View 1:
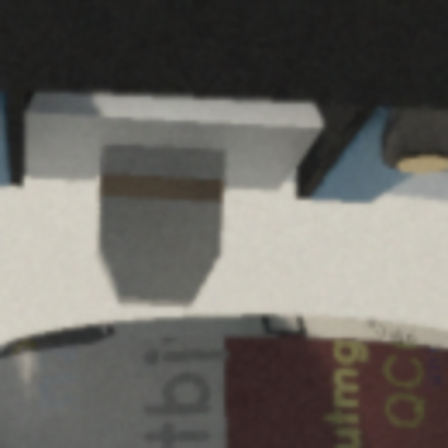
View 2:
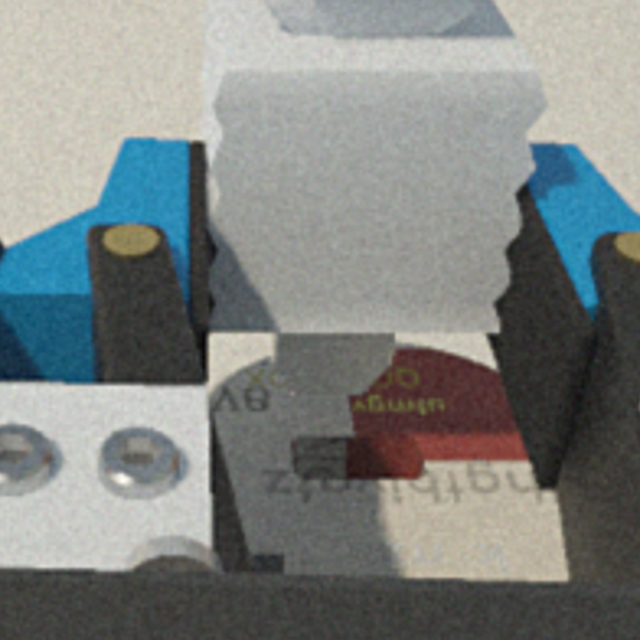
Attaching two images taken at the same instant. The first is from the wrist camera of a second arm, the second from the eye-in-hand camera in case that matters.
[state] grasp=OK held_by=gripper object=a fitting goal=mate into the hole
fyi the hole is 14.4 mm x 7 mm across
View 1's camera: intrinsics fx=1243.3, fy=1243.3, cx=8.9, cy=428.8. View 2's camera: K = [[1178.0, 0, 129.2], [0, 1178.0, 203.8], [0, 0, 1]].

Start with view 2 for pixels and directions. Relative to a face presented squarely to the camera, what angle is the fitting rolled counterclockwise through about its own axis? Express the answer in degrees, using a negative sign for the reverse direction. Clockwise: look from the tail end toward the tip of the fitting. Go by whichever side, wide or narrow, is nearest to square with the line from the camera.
11

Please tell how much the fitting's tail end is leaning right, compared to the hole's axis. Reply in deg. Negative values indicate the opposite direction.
2

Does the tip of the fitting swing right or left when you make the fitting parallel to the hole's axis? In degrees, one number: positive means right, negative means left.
2

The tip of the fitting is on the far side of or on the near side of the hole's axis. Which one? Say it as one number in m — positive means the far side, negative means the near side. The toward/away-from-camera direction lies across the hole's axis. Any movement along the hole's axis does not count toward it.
0.003

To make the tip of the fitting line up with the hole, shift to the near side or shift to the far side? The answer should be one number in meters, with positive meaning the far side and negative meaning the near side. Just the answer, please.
-0.003

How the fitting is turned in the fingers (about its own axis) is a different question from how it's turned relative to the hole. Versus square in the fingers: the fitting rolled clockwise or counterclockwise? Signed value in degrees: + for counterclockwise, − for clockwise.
2

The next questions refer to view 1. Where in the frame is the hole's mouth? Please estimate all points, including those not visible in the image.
[193, 364]

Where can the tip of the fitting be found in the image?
[155, 303]

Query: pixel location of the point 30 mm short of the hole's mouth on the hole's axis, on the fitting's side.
[192, 72]

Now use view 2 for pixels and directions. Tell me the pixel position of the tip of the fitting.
[326, 386]

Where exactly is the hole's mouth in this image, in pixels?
[357, 457]

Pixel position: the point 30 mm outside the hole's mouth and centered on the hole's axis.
[373, 233]

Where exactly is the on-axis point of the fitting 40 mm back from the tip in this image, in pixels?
[360, 58]

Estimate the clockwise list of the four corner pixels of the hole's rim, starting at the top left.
[290, 435], [418, 435], [428, 480], [294, 480]

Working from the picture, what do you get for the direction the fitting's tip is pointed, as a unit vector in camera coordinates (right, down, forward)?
[0.01, 0.85, 0.53]

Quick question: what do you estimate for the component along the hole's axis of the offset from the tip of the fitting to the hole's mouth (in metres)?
0.007 m

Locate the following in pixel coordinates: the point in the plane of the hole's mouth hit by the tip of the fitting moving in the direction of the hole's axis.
[323, 432]

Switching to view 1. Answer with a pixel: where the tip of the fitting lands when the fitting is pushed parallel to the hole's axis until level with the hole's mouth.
[156, 369]

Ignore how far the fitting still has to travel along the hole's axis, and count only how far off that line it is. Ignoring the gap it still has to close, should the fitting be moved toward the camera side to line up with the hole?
Yes

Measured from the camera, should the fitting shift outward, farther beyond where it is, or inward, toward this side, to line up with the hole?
Inward
